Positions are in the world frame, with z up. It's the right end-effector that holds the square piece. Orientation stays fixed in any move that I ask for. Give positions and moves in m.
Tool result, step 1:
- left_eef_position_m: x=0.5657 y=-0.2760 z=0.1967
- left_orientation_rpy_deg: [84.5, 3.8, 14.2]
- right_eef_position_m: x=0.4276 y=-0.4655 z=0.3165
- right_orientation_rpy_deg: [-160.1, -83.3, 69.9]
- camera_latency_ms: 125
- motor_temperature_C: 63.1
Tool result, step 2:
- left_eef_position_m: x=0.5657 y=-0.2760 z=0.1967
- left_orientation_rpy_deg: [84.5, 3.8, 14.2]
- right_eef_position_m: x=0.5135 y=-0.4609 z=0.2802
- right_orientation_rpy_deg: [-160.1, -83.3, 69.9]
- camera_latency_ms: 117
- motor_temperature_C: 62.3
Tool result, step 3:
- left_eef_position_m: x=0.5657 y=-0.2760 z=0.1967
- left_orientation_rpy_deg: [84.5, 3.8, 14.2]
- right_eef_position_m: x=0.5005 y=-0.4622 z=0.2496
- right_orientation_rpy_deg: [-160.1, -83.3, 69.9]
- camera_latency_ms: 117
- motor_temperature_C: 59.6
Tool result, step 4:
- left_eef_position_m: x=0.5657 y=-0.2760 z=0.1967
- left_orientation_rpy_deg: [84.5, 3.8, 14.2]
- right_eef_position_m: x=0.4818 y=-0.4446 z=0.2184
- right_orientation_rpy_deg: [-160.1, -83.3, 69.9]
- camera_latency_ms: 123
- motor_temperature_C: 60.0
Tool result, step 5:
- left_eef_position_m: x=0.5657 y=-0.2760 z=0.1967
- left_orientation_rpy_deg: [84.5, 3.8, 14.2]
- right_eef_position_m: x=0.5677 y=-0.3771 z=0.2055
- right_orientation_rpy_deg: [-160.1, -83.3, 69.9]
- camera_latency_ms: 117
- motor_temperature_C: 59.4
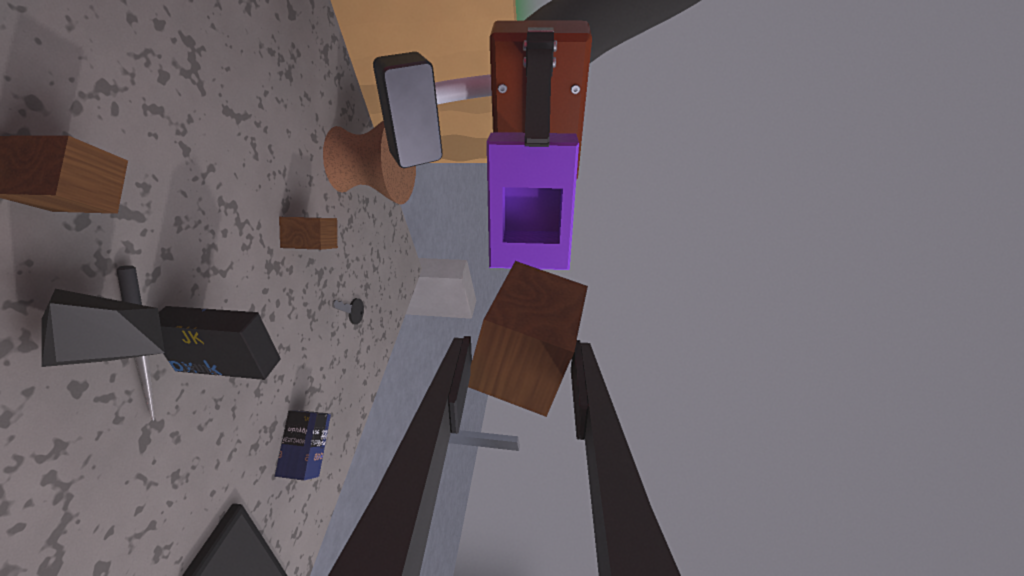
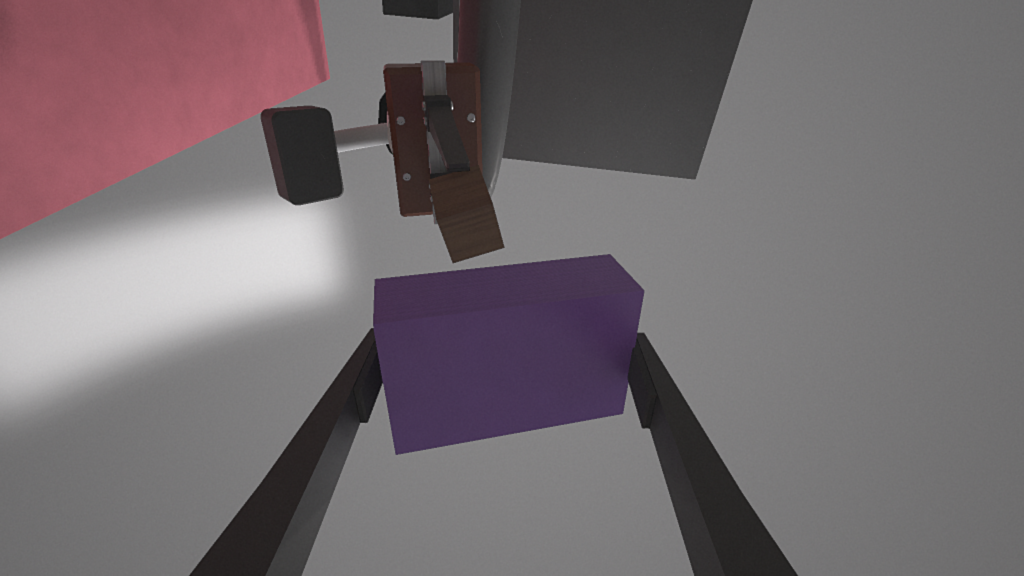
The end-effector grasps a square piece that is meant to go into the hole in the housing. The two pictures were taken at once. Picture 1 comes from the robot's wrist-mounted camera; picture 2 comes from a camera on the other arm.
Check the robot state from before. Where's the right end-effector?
x=0.5677 y=-0.3771 z=0.2055
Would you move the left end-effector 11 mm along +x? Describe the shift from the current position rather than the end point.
x=0.0110 y=0.0000 z=0.0000
